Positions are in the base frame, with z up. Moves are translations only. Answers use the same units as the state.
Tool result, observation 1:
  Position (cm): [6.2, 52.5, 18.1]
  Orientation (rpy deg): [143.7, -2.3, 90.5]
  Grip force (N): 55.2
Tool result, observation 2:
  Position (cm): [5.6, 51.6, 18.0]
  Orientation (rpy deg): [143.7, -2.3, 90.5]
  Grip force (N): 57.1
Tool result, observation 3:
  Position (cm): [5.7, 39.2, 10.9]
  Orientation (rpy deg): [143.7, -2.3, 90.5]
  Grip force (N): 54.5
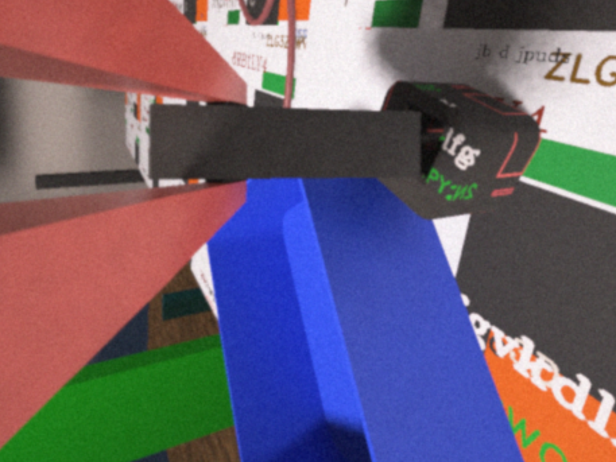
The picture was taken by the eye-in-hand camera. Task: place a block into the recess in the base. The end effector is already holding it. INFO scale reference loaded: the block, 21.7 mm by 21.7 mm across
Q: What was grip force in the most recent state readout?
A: 54.5 N

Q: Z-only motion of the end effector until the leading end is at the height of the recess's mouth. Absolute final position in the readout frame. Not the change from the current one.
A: [5.7, 39.2, 9.2]
